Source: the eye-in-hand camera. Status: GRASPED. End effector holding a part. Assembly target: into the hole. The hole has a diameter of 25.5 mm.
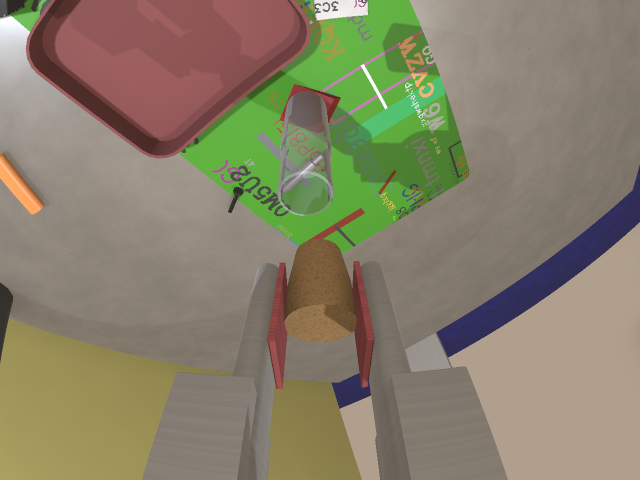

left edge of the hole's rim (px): (280, 195)
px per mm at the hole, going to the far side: 1.6
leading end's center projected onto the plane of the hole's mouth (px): (316, 197)

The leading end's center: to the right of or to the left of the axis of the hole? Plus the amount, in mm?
5.4 mm right

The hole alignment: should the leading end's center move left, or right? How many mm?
5.4 mm left
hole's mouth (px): (305, 195)
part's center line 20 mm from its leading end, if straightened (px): (319, 293)
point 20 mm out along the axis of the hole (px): (305, 221)

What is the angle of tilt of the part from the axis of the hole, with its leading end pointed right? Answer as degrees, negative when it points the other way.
0
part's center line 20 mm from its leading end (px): (319, 293)
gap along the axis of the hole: 39.6 mm
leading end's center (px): (318, 254)
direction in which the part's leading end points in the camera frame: [-0.03, -0.70, 0.71]

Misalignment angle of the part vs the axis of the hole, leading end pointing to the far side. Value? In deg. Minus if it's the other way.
0
